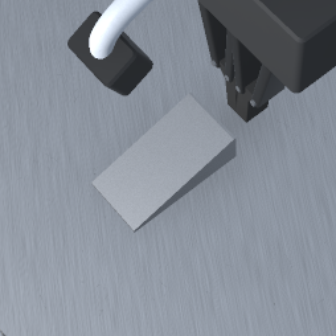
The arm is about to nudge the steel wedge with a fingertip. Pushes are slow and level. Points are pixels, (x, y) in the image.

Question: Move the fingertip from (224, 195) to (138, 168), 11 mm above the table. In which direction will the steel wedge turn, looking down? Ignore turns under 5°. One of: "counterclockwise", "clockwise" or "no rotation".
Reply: clockwise

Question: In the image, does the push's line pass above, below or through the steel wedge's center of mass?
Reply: Below it

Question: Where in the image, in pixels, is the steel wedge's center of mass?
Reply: (177, 154)
